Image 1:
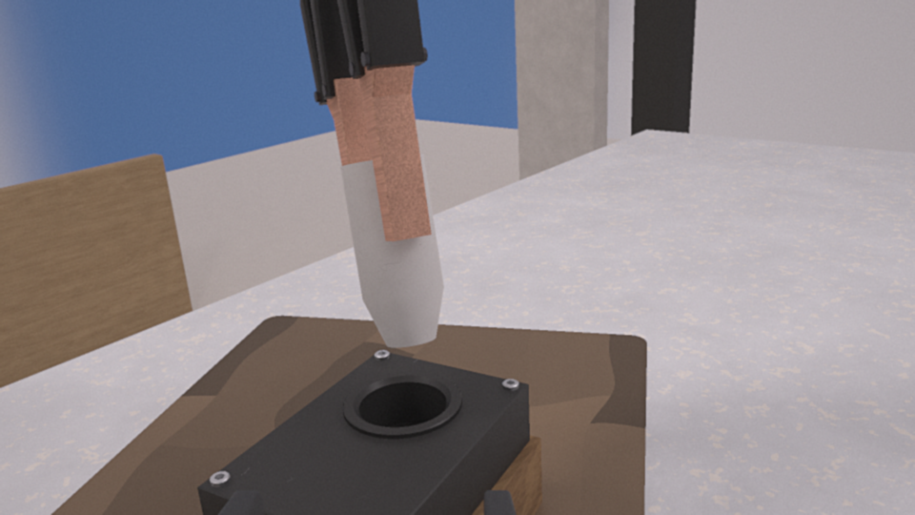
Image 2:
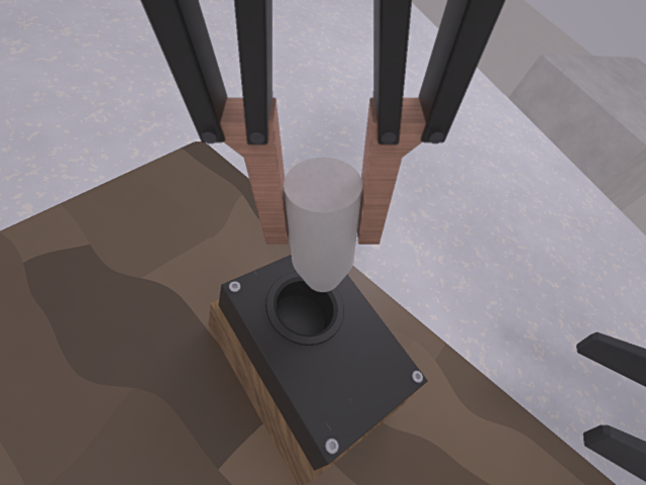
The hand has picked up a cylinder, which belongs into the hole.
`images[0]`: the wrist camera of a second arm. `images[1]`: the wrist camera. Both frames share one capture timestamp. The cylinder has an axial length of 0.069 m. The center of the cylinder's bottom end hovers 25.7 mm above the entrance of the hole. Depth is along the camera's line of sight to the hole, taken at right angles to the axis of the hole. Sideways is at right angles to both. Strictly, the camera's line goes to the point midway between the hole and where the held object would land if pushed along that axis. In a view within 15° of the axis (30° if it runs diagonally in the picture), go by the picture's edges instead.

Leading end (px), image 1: x=411, y=341
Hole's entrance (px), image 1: x=402, y=399
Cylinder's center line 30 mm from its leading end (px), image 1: x=398, y=263
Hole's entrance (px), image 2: x=306, y=305
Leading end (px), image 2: x=323, y=276
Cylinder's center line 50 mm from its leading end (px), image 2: x=323, y=215
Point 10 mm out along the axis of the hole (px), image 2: x=310, y=297
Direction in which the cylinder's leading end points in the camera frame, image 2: [0.00, 0.61, 0.79]
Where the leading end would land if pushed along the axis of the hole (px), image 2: x=311, y=298
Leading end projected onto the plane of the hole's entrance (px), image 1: x=416, y=399
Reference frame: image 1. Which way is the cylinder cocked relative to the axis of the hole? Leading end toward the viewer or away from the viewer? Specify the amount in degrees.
Toward, 15°
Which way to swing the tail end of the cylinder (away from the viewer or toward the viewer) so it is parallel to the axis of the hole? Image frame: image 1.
Toward
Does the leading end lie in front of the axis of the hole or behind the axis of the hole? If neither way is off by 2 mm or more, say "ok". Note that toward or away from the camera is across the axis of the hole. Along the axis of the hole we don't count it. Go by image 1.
ok
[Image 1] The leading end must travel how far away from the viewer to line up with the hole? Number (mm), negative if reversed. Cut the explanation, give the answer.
1
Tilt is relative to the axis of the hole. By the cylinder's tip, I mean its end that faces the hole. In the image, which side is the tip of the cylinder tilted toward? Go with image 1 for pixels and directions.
Right
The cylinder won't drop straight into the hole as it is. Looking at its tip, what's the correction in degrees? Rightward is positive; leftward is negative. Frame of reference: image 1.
-4°
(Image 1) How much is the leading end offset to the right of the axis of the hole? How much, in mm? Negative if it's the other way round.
5
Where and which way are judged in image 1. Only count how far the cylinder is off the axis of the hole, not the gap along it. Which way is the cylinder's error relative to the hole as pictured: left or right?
Right
